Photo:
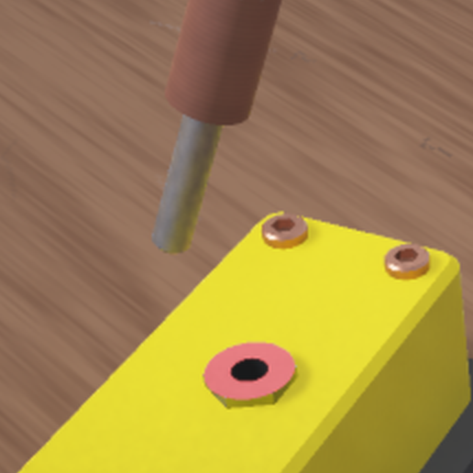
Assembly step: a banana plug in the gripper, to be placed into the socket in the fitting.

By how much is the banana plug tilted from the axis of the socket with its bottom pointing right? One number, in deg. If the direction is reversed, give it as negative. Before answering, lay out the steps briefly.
Bottom at (169, 246)
20 mm back along its center line: (212, 85)
If it were straight, that would be at (135, 83)
The difference has a component of 75.1 px right
At about 10.48 px/mm, that's 75.1 / 10.48 = 7.2 mm
Its back end leans asin(7.2 / 20) = 21° that way, so its bottom points left
Answer: -21

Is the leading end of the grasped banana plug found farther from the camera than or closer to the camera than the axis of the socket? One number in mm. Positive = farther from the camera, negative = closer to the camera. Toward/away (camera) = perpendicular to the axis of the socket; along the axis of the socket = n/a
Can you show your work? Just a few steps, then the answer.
Bottom at (169, 246), socket at (249, 370)
Gap along the axis ≈ 20.0 mm
Pushed straight in, it lands at (199, 388)
Its miss has a component of 8.8 px closer to the camera
Scale that way ≈ 5.63 px/mm
Offset = 8.8 / 5.63 = 1.6 mm
Answer: -1.6

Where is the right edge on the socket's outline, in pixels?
(268, 366)

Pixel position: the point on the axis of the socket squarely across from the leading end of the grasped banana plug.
(223, 228)

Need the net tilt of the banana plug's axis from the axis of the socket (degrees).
21
